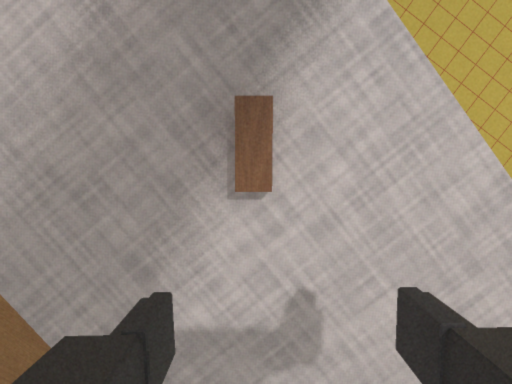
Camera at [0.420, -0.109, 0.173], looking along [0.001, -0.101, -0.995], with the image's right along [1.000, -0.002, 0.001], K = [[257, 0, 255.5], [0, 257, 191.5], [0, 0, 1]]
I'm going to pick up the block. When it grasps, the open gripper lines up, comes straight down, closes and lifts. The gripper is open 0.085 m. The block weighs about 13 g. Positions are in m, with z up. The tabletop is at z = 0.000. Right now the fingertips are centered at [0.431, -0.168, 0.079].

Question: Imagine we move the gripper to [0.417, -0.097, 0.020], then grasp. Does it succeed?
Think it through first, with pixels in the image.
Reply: Open fingertips: [177, 145] and [322, 142]
Their height above the table: 0.020 m
Way in: clear.
Between the pads: nothing. They close 0.003 m short of it.
Answer: No

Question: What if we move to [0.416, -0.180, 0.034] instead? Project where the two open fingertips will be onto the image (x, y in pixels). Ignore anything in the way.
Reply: [174, 293] and [325, 290]

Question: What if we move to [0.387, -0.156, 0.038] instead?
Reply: [114, 255] and [272, 251]

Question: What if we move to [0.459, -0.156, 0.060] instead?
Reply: [248, 270] and [435, 267]

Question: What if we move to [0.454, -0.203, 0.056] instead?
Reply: [238, 361] and [411, 357]

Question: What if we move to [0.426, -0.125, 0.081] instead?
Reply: [155, 211] and [391, 206]

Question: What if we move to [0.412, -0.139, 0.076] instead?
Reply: [125, 246] and [346, 241]
